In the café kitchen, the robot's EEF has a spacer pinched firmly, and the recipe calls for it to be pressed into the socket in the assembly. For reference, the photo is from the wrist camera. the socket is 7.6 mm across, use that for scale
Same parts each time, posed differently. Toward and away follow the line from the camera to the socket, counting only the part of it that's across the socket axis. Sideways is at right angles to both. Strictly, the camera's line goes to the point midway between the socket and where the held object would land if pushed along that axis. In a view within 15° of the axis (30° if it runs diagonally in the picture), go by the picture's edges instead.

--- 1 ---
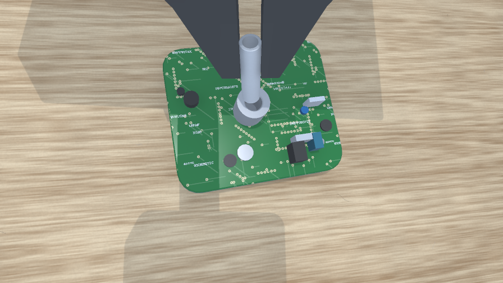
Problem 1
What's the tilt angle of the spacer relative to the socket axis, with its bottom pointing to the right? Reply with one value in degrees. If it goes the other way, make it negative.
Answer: 15
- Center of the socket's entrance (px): [253, 101]

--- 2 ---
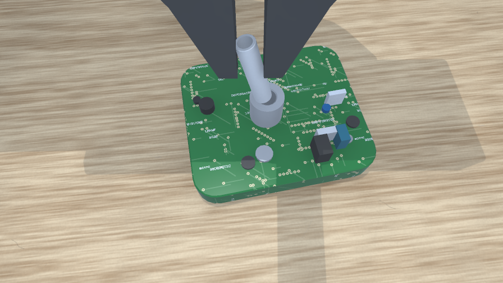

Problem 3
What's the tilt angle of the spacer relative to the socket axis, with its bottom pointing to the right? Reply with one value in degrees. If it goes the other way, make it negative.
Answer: 12

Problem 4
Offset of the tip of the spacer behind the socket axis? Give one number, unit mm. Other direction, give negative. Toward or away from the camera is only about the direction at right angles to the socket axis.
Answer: 0
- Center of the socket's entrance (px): [267, 96]

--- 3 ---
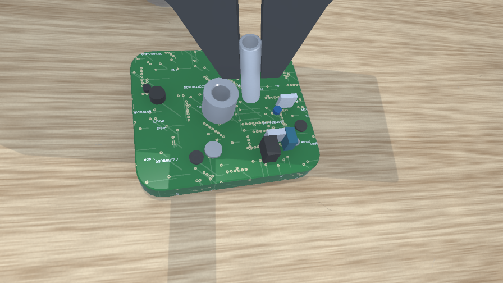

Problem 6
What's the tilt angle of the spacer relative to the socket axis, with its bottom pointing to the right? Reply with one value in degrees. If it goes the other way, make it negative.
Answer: 11
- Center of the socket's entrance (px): [221, 92]

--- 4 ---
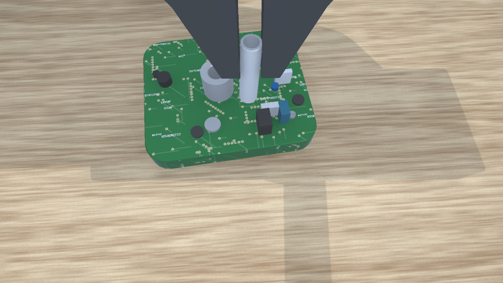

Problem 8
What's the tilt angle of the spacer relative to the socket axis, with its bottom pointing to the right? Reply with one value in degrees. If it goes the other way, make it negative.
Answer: -2

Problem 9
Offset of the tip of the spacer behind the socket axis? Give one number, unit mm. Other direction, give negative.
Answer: -17
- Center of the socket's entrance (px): [216, 71]

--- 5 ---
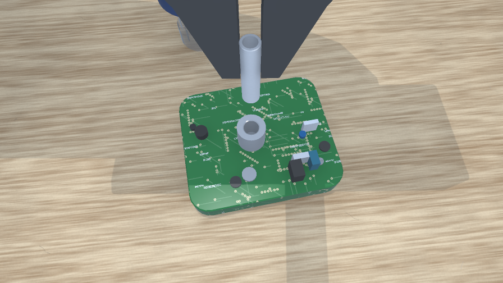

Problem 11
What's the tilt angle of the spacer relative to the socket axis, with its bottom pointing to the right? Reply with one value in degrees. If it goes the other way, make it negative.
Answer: 0

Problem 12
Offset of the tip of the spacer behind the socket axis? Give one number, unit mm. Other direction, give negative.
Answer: 0
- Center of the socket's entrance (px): [251, 127]

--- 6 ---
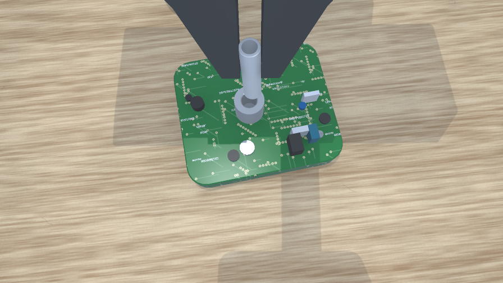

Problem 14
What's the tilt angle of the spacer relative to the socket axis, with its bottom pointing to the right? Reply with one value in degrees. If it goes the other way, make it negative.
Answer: 2

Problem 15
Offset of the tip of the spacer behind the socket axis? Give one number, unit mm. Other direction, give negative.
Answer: -4
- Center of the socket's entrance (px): [249, 99]

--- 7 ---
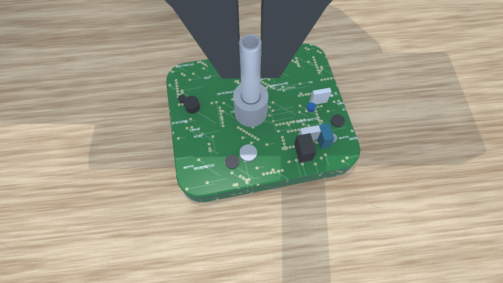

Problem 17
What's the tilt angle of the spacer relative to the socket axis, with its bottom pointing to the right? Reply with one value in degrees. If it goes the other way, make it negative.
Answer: 0

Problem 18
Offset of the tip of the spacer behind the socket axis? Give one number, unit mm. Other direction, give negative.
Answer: 0
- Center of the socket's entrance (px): [250, 95]

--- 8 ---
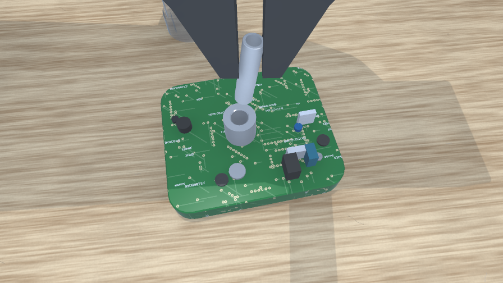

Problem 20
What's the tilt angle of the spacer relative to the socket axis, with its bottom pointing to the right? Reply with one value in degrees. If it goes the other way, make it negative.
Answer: -8

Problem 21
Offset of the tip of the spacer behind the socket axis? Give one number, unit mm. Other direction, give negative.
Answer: 3
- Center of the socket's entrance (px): [239, 116]
